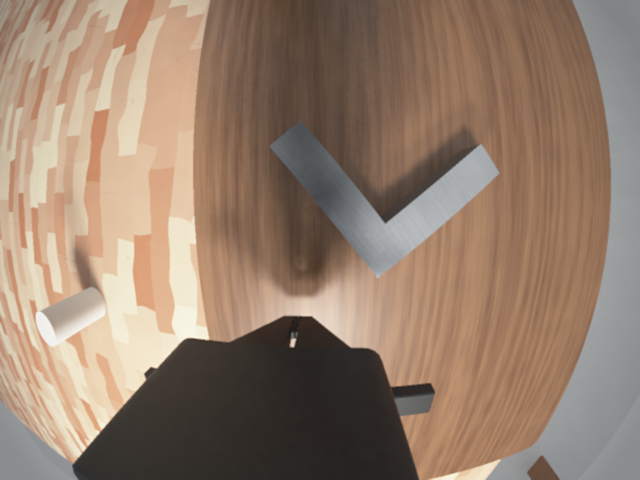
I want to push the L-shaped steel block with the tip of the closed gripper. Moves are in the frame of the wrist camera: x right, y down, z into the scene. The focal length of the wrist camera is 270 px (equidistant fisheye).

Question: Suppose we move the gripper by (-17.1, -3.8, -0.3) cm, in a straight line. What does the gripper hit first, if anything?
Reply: Nothing
